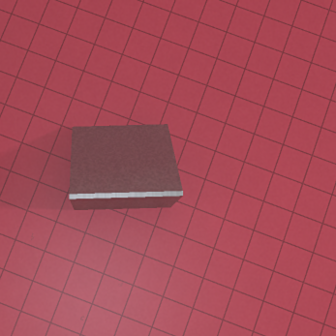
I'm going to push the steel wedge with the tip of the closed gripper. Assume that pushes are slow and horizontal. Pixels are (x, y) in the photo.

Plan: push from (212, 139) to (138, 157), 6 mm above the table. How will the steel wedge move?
It slides, and turns counterclockwise by about 30° (seen from above).

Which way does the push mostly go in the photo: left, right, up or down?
left
